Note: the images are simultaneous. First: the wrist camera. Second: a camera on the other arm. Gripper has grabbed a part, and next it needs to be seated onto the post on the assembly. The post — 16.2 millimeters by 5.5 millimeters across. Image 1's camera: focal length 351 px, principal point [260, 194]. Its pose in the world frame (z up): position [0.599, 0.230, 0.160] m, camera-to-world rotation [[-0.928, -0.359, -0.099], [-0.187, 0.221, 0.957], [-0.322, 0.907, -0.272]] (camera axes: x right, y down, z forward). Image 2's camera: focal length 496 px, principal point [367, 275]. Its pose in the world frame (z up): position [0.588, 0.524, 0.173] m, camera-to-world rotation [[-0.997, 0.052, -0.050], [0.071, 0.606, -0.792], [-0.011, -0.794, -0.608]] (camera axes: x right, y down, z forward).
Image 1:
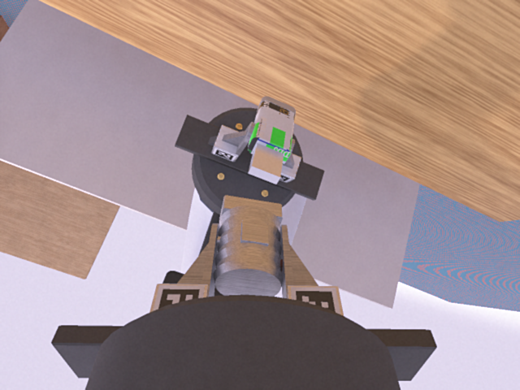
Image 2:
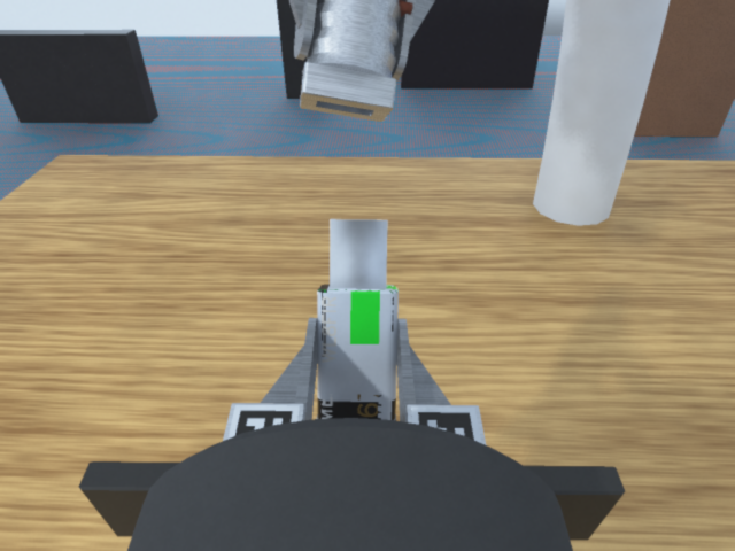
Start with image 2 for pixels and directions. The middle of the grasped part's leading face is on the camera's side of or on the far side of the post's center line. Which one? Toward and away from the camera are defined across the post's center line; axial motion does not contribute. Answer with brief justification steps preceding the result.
Image 2: leading end at [344, 108], post at [358, 219]
Image 1: leading end at [250, 211], post at [264, 175]
Let g be the gap along the axis, d the offset away from image 2's camera, and s the offset to the right in image 2
s ≈ -4.3 mm
In image 2 it looks 31.5 mm out along the axis: 1.0 g + 0.03 d = 31.5
In image 1 it looks 16.8 mm out along the axis: 0.68 g - 0.72 d + 0.16 s = 16.8
Solving: g = 31.3 mm, d = 5.3 mm
=> far side
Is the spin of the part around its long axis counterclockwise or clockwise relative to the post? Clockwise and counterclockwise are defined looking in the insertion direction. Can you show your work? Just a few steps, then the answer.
Across its leading end, its midline runs from [300, 100] to [388, 116]
Matched to the post, that would run from [300, 103] to [389, 113]
So it's rolled about 10° counterclockwise
=> counterclockwise
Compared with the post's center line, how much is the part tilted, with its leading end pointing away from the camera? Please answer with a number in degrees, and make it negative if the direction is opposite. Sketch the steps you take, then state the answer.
If it were straight, the part would be seen about 100° from end-on
It's seen about 107° from end-on
Its tail end leans 107 - 100 = 7° away from the camera, so its leading end points towards the camera
=> -7
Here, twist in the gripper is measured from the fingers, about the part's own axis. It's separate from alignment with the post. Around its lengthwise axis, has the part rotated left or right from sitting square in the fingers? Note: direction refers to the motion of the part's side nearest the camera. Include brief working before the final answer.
Across its leading end, its midline runs from [300, 100] to [388, 116]
Square in the fingers, that would run from [301, 98] to [385, 118]
So it's rolled about 11° left
=> left
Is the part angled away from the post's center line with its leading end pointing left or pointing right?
left
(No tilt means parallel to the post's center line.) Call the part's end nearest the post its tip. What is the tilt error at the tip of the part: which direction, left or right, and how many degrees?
Left, 6°
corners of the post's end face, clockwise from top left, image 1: [251, 166], [280, 177], [276, 184], [248, 173]
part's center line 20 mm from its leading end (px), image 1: [249, 245]
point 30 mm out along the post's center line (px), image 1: [255, 218]
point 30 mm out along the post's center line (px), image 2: [360, 110]
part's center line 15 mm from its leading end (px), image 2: [350, 56]
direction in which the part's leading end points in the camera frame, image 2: [-0.12, 0.99, 0.03]
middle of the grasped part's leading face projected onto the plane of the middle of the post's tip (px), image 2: [344, 218]
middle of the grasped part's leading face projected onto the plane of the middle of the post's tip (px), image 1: [260, 165]
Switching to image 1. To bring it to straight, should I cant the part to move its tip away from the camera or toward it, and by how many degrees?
Tip toward the camera, 5°
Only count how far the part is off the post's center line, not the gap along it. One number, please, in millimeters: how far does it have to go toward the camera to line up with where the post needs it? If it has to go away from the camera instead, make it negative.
-6.0 mm
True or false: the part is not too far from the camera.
True
